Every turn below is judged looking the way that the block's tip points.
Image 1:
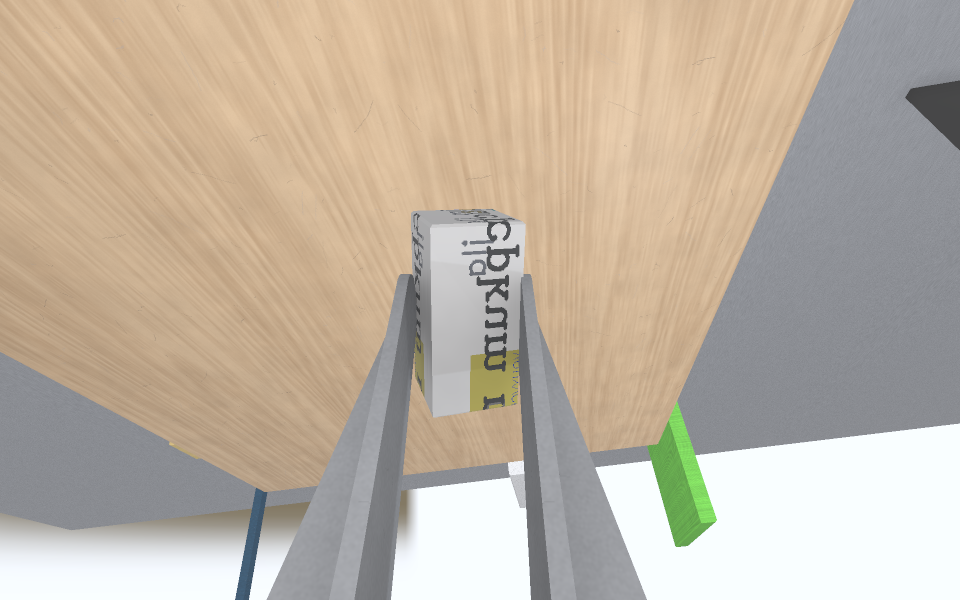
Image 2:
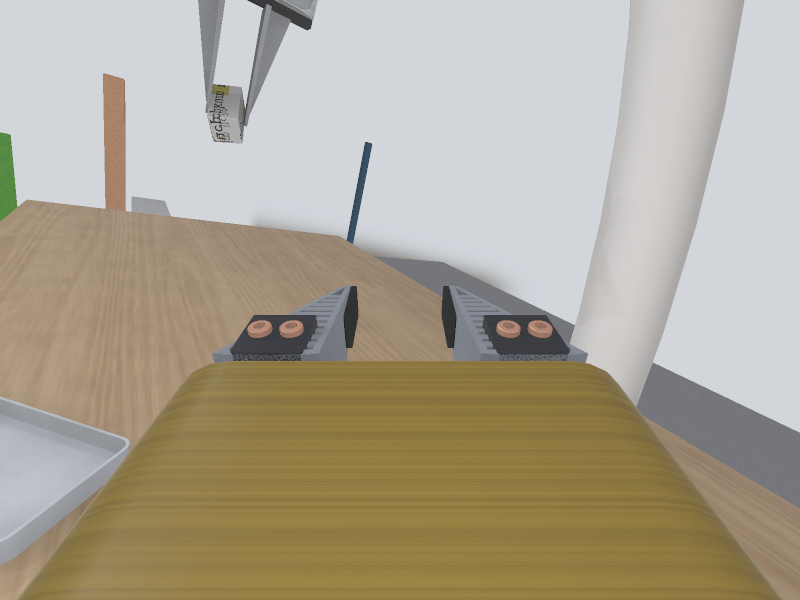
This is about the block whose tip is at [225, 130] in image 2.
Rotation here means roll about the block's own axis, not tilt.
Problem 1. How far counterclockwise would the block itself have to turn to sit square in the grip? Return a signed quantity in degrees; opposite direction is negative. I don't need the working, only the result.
+18

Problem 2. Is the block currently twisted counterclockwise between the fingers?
no
